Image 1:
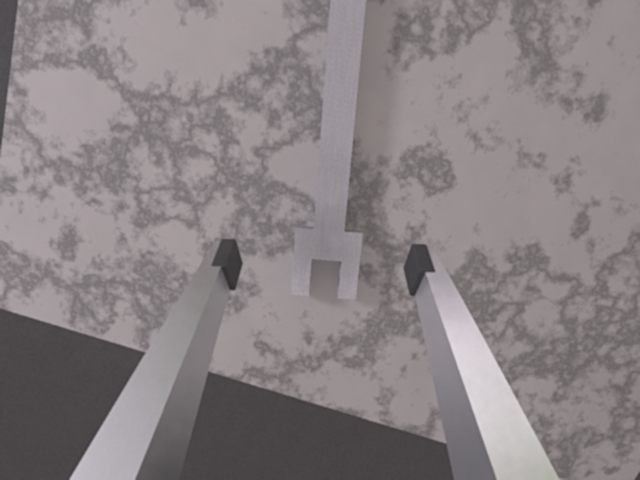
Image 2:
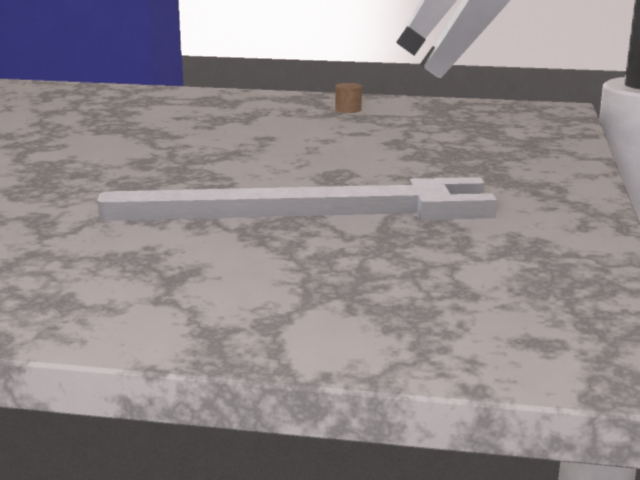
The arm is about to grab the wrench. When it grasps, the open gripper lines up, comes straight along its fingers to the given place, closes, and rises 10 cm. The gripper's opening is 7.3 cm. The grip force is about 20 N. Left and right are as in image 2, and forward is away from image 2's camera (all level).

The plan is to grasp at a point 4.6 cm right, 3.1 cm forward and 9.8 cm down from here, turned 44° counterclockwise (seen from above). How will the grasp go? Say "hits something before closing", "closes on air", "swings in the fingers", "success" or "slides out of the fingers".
slides out of the fingers
